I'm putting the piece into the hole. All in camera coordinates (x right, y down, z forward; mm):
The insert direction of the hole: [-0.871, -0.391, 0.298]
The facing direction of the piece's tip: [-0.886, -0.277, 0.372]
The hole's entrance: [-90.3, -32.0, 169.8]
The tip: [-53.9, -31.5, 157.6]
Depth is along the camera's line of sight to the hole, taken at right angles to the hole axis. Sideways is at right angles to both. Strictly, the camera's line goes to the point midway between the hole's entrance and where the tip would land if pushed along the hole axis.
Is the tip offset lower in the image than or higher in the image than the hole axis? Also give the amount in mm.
14.4 mm higher
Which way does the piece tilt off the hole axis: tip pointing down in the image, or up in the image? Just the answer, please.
down
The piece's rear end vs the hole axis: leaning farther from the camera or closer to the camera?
closer
